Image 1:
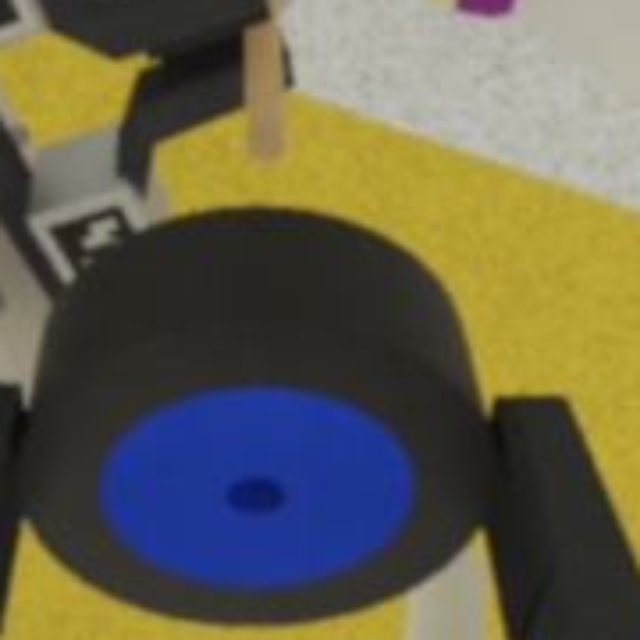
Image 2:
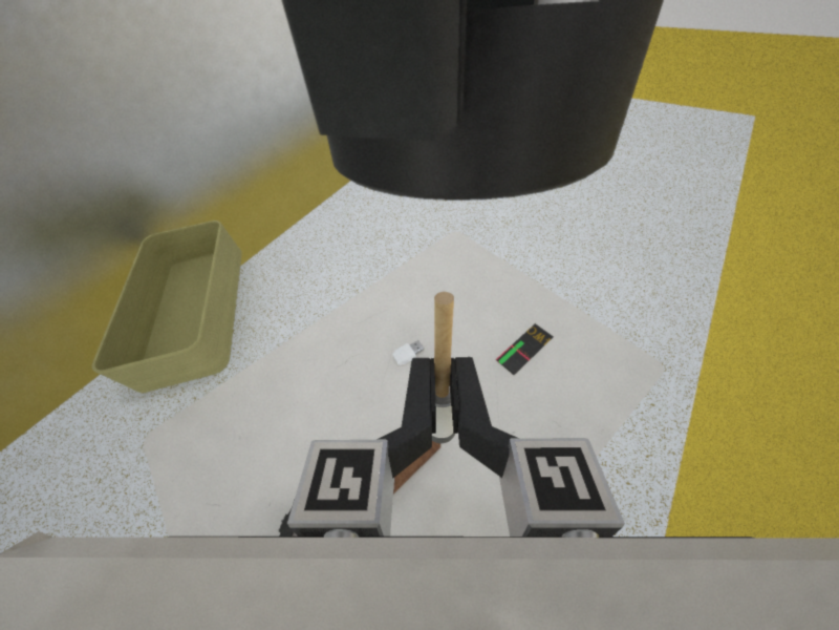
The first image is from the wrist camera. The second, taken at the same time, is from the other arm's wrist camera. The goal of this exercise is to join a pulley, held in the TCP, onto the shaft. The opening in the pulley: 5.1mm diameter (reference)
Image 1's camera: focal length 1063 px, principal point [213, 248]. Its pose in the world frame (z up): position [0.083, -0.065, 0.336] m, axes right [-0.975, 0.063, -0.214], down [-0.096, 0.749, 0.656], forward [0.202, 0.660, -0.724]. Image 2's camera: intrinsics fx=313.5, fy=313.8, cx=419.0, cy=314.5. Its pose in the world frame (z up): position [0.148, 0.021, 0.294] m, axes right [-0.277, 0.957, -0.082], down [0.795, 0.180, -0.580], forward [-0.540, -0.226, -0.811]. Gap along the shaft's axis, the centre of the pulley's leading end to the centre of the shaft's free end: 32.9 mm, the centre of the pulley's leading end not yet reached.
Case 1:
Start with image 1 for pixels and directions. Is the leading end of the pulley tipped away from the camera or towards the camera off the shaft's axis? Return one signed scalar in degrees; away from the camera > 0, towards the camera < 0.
2
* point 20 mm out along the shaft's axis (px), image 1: [269, 256]
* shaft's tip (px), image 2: [444, 297]
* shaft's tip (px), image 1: [266, 145]
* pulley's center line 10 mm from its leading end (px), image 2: [468, 69]
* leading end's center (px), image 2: [465, 150]
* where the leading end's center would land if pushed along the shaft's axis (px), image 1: [249, 167]
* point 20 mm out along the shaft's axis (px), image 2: [446, 218]
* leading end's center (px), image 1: [252, 369]
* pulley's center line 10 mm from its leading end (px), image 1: [254, 449]
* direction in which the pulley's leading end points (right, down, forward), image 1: [0.00, -0.63, 0.78]
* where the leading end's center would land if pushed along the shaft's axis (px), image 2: [455, 305]
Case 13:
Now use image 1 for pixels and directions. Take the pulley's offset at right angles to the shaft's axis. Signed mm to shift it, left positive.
-2.0 mm
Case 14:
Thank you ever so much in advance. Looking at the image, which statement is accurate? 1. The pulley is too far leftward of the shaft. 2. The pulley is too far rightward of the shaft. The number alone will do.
1
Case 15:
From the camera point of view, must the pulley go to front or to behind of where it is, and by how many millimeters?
To front, 3.3 mm
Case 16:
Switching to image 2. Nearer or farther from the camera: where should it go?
farther
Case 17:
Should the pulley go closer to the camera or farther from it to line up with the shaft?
Farther
